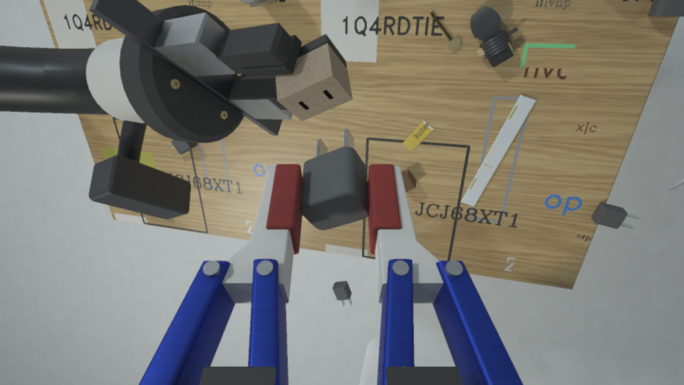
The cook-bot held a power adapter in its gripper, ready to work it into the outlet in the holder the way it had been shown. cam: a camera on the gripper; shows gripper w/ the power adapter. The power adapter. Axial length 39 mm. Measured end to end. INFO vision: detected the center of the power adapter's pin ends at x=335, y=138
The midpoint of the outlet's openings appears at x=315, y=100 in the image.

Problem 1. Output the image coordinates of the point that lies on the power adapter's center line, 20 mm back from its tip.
x=335, y=173

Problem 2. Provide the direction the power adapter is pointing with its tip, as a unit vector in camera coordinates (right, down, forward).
[0.00, -0.77, 0.63]

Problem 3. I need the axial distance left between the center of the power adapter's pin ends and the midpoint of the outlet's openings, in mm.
20.6 mm

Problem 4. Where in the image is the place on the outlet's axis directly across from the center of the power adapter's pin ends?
x=321, y=140

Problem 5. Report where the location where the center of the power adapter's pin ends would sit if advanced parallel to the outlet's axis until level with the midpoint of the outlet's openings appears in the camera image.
x=329, y=98

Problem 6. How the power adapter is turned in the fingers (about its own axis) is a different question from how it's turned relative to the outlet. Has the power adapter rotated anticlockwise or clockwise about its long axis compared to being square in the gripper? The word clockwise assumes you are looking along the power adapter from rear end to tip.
anticlockwise

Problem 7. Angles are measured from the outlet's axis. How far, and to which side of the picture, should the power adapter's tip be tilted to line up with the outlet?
6.8° to the left

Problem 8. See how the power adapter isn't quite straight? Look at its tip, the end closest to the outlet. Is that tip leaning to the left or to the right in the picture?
Right

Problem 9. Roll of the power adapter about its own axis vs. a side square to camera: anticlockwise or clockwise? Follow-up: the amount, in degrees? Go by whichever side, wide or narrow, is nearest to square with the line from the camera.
anticlockwise, 28.8 degrees

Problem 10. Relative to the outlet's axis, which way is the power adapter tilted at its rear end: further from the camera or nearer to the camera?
nearer

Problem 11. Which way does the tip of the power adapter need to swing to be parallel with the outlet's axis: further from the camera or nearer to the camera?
nearer
